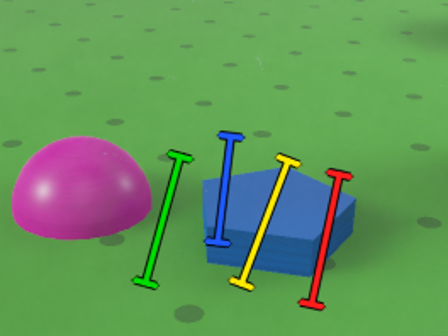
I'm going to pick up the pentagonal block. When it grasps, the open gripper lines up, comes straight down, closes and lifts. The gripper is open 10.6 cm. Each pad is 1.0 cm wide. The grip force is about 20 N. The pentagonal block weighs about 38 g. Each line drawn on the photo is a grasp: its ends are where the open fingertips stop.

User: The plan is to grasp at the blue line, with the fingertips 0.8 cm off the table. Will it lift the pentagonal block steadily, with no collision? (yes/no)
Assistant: no
